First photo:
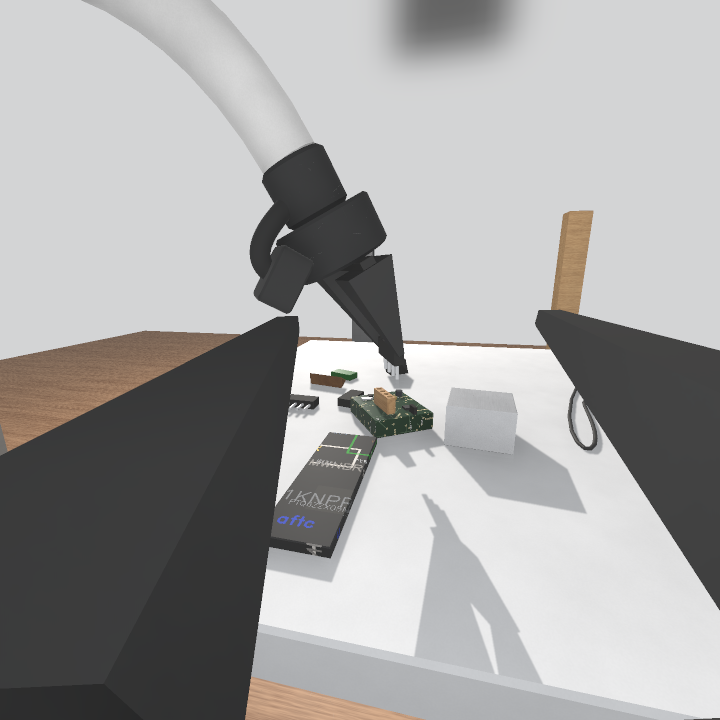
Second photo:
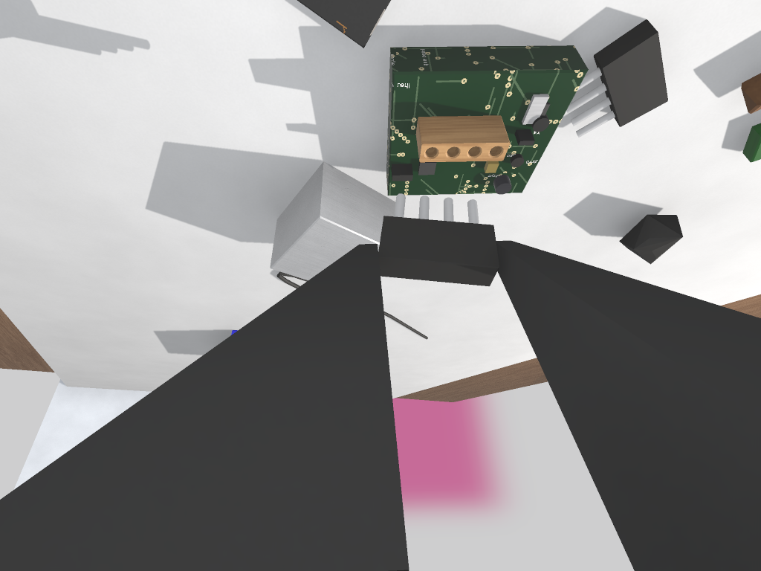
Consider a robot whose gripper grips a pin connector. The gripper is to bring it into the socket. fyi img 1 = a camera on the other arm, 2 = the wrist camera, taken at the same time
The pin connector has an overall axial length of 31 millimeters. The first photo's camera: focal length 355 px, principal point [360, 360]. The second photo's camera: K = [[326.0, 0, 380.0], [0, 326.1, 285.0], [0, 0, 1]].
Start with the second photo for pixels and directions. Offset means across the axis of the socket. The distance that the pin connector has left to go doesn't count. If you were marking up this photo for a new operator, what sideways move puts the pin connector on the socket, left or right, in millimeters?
Right, 12.2 mm
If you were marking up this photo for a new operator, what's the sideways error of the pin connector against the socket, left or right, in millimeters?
Left, 12.2 mm
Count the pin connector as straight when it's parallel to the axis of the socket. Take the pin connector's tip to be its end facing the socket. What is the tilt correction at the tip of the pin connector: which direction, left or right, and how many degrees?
Left, 5°
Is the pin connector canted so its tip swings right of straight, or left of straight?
Right
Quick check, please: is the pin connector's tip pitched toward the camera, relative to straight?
No
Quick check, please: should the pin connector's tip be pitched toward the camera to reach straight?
Yes
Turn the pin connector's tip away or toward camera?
toward
